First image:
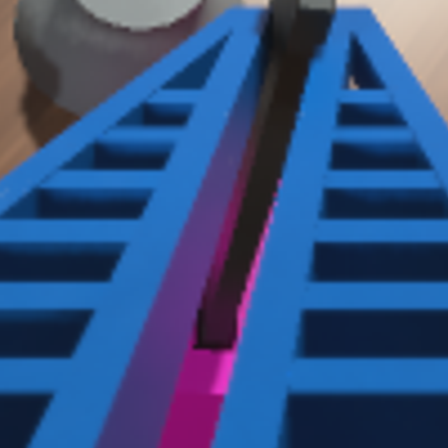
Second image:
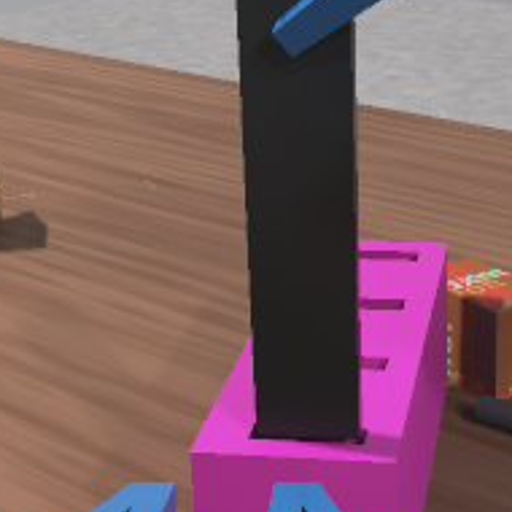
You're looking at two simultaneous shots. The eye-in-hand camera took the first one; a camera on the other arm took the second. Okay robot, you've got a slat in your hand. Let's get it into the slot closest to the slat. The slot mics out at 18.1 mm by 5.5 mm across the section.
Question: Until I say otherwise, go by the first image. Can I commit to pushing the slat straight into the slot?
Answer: Yes. It's lined up and straight, so push it straight in.
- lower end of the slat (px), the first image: [219, 283]
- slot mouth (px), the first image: [219, 282]
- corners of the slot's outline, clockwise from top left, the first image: [204, 217], [244, 220], [235, 352], [193, 349]
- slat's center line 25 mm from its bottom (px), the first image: [242, 200]
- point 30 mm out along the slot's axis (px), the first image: [247, 181]
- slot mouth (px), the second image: [308, 433]
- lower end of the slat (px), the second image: [309, 432]
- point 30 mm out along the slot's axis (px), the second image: [302, 251]
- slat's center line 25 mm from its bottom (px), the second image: [304, 281]
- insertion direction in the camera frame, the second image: [0.02, 0.94, 0.35]
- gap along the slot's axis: 0 mm
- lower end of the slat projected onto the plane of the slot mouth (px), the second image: [309, 433]
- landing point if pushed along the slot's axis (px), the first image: [218, 284]
